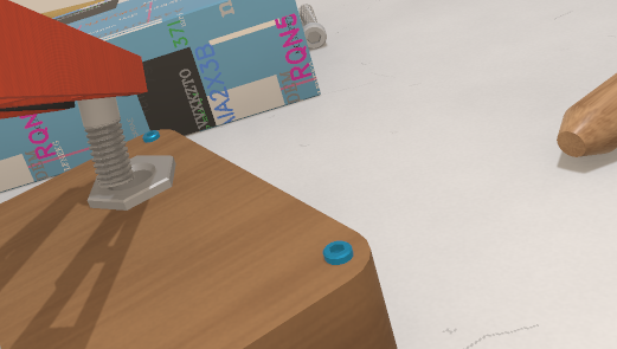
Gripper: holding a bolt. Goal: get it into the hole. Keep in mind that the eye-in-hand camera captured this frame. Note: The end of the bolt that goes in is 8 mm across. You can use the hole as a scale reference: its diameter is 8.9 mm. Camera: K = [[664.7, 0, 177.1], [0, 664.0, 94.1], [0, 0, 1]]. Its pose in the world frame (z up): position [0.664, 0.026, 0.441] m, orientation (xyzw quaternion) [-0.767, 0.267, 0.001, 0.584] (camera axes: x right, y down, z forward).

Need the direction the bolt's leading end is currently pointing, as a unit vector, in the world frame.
[-0.17, -0.12, -0.98]
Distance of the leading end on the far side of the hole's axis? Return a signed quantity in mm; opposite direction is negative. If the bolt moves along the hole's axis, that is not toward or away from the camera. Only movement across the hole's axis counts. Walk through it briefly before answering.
Leading end at [116, 181], hole at [130, 176]
Gap along the axis ≈ 0.9 mm
Pushed straight in, it lands at [118, 185]
Its miss has a component of 3.6 px closer to the camera
Scale that way ≈ 1.93 px/mm
Offset = 3.6 / 1.93 = 1.9 mm
=> -1.9
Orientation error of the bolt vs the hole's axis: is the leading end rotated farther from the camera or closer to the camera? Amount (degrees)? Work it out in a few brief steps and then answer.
Leading end at [116, 181]
10 mm back along its center line: [105, 135]
If it were straight, that would be at [99, 139]
The difference has a component of 2.5 px farther from the camera
At about 1.65 px/mm, that's 2.5 / 1.65 = 1.5 mm
Its top leans asin(1.5 / 10) = 9° that way, so its leading end points closer to the camera
=> 9 degrees closer
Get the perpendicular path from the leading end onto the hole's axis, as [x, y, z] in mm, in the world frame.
[3.5, 1.2, 0.0]
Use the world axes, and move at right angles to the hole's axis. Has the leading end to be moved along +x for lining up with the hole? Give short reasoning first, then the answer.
Move right ≈ 3.1 mm, along [0.98, -0.20, 0.00]
Move farther from the camera ≈ 1.9 mm, along [0.20, 0.98, 0.00]
x: 3.1 × 0.98 + 1.9 × 0.2 = 3.4 mm
=> Yes
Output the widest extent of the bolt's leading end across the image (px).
37
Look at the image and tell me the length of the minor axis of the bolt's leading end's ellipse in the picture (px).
9
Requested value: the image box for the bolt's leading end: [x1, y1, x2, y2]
[98, 175, 134, 188]
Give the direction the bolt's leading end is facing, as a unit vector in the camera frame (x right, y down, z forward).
[0.21, 0.96, 0.15]
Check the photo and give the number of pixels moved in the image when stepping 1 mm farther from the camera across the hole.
1.9
